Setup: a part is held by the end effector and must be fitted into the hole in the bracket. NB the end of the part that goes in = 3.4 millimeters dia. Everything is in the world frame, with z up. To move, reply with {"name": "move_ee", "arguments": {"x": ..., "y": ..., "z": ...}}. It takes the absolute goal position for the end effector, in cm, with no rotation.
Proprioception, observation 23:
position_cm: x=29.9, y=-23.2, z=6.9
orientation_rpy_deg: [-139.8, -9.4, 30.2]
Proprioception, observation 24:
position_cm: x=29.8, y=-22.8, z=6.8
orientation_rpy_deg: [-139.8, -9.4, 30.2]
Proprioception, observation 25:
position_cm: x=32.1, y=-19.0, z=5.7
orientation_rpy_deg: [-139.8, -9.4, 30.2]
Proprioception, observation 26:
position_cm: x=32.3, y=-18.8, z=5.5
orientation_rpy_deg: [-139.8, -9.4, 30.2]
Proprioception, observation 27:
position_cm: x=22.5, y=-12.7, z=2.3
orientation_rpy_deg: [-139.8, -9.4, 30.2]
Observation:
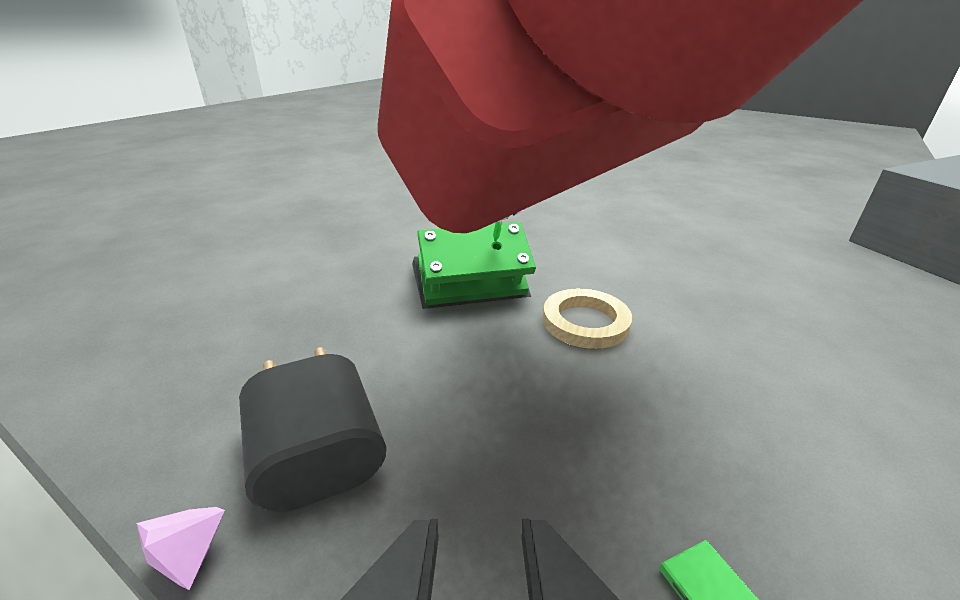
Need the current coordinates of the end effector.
x=22.5, y=-12.7, z=2.3

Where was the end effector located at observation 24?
x=29.8, y=-22.8, z=6.8
